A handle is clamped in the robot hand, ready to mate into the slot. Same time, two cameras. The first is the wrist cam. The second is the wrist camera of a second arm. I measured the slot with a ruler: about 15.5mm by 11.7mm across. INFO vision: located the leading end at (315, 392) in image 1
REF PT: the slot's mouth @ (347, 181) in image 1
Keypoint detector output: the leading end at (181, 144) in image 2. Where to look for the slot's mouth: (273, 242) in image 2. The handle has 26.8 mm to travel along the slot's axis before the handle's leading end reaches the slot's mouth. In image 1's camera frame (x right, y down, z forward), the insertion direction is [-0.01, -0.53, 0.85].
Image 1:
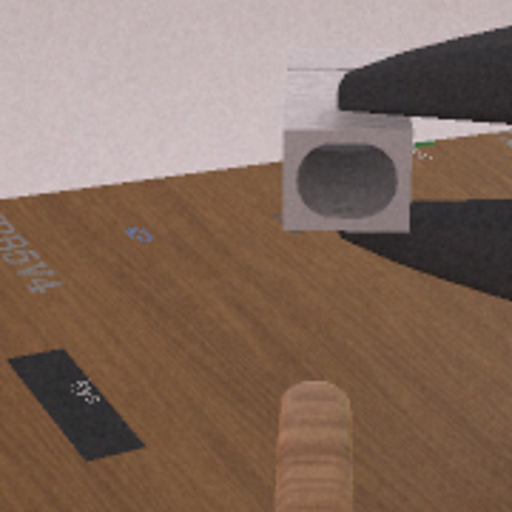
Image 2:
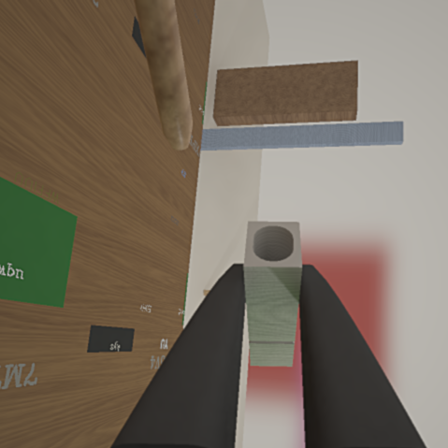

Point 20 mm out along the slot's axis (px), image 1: (349, 226)
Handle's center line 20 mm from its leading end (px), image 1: (314, 460)
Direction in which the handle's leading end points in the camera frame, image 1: [-0.01, -0.53, 0.85]
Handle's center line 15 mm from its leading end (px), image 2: (168, 75)
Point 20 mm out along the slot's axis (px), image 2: (274, 181)
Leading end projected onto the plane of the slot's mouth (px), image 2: (197, 231)
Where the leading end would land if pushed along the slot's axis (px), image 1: (315, 318)
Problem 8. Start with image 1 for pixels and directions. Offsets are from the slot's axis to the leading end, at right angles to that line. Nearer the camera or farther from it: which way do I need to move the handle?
Nearer the camera.
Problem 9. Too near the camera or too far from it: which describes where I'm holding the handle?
Too far from it.
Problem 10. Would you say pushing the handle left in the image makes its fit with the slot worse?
Yes
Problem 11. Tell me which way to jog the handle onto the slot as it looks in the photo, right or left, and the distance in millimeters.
Right, 5.4 millimeters
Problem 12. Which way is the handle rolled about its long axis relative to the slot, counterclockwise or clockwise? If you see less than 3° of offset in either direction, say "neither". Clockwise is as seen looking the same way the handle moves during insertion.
neither
